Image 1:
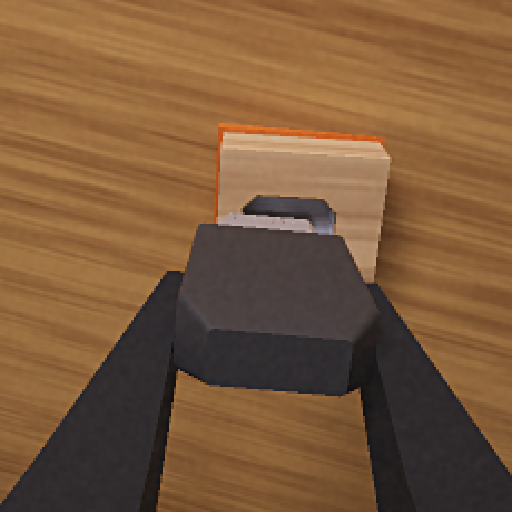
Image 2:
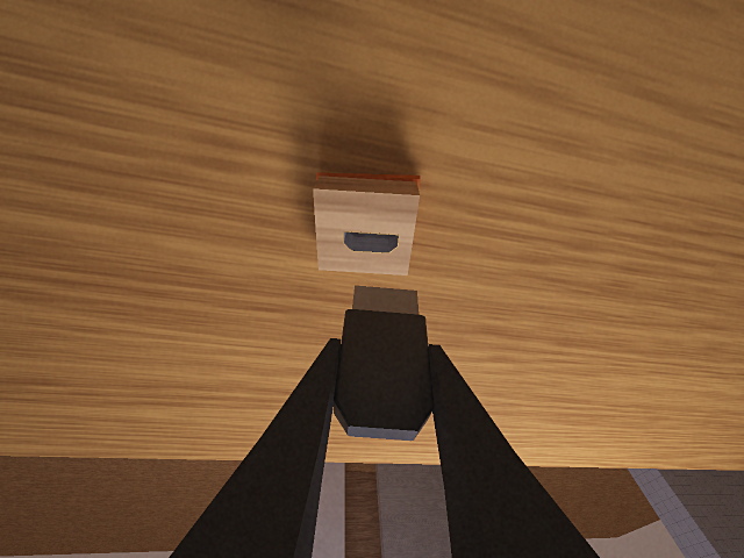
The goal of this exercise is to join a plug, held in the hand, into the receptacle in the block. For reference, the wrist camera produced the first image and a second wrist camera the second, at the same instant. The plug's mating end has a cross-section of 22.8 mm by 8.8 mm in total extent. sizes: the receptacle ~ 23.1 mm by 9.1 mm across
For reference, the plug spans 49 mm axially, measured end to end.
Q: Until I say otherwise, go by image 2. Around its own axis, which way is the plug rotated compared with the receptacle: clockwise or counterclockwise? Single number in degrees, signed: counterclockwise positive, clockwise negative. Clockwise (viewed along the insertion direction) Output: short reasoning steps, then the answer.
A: Across its tip, its midline runs from [354, 292] to [414, 298]
Matched to the receptacle, that would run from [354, 293] to [415, 297]
So it's rolled about 2° clockwise
=> -2

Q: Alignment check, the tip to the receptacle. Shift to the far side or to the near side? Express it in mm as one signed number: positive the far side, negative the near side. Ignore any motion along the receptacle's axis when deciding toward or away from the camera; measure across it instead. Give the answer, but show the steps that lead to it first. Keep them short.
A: Image 2: tip at [384, 295], receptacle at [370, 242]
Image 1: tip at [266, 236], receptacle at [288, 215]
Let g be the gap along the axis, d the offset away from image 2's camera, and s the offset to the right in image 2
s ≈ 6.3 mm
In image 2 it looks 19.2 mm out along the axis: 0.52 g + 0.85 d - 0.04 s = 19.2
In image 1 it looks 3.8 mm out along the axis: 0.4 g - 0.9 d - 0.15 s = 3.8
Solving: g = 26.7 mm, d = 6.6 mm
=> -6.6

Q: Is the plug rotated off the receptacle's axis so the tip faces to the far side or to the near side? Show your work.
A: If it were straight, the plug would be seen about 41° from end-on
It's seen about 48° from end-on
Its rear end leans 48 - 41 = 7° to the far side, so its tip points to the near side
=> near side
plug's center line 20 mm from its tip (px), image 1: [269, 274]
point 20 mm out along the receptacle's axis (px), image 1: [293, 251]
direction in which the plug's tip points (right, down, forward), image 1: [0.00, -0.19, 0.98]
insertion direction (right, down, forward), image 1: [0.01, -0.31, 0.95]
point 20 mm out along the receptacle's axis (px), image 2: [368, 270]
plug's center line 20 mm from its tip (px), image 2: [383, 340]
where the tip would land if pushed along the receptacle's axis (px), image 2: [384, 256]
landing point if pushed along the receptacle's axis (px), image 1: [264, 189]
